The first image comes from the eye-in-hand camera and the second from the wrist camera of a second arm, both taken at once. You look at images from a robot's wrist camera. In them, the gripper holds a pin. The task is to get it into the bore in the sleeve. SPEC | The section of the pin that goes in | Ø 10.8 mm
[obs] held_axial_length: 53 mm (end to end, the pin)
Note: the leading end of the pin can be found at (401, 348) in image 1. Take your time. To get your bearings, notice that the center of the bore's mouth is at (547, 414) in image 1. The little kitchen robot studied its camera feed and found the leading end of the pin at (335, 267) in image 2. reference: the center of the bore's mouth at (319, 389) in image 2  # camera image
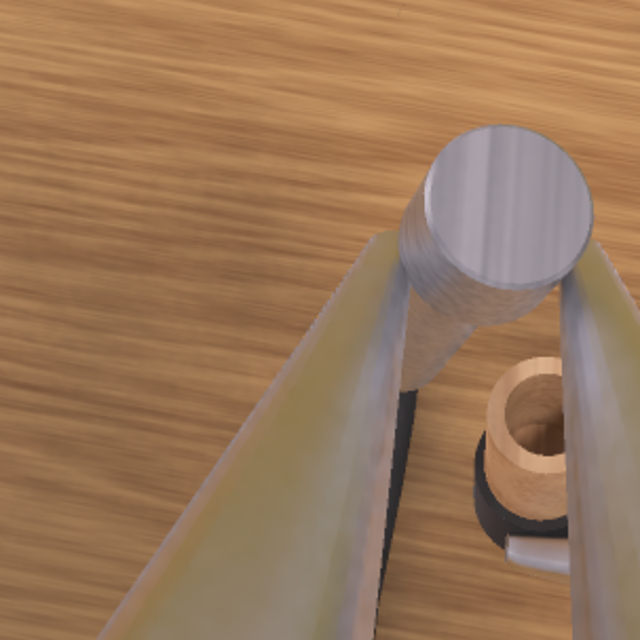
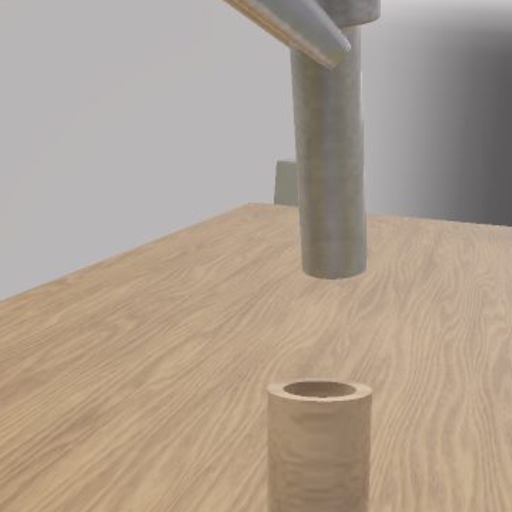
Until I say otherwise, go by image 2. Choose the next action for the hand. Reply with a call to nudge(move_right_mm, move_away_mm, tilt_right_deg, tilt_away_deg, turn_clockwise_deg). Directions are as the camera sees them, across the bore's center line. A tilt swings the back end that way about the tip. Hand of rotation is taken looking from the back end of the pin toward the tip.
nudge(-2.0, -19.0, 4, 14, 0)

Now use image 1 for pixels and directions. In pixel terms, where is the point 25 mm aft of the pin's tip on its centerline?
(447, 288)

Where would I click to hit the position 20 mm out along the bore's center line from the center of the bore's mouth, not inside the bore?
(554, 362)

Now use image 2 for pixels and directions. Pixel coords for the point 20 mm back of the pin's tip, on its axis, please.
(329, 148)

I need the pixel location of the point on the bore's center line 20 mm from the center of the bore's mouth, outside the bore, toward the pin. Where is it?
(322, 258)

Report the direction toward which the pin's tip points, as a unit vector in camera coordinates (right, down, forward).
[0.04, 0.89, 0.45]

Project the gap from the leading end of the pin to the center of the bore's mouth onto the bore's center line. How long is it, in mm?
16.4 mm

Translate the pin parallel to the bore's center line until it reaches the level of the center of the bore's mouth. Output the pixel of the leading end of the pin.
(332, 364)

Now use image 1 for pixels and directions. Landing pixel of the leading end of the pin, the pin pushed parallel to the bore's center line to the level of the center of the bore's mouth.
(405, 392)

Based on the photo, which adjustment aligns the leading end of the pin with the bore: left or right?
right

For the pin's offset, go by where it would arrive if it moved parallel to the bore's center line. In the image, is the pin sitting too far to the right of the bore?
No
